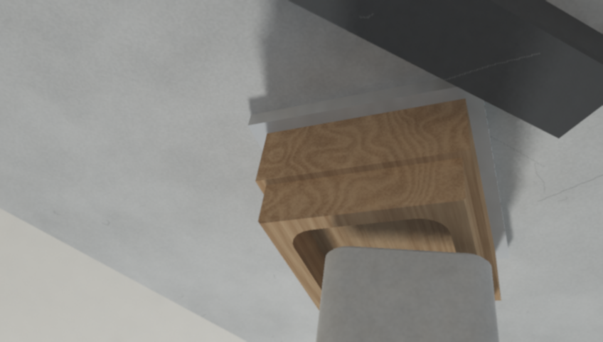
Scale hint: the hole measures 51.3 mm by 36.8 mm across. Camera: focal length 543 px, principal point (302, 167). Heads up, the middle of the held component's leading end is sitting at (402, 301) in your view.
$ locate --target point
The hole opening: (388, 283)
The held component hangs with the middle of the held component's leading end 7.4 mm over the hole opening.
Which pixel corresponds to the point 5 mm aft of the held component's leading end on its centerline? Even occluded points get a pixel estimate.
(402, 321)
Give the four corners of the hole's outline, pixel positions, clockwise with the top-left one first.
(284, 232), (445, 215), (477, 326), (348, 331)
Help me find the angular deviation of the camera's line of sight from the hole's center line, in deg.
60°
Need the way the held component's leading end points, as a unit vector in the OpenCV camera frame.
[0.13, -0.77, 0.63]
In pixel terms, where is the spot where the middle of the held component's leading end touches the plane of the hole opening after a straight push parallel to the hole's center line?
(402, 274)
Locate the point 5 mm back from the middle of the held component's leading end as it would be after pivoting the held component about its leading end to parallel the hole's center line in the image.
(402, 321)
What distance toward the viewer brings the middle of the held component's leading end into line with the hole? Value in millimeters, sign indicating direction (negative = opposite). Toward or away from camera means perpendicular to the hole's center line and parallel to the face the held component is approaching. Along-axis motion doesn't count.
-4.9
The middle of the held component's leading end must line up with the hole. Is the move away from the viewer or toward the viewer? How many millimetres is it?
Away, 4.9 mm
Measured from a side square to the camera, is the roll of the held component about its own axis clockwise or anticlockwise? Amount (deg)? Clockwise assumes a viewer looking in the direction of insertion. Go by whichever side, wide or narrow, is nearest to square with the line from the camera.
Clockwise, 2°
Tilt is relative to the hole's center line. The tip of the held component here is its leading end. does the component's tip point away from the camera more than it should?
no
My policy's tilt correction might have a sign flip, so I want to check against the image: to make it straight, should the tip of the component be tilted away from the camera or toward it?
The tip should be tilted away from the camera.
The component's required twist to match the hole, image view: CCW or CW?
CCW
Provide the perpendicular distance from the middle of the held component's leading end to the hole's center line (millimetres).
5.9 mm
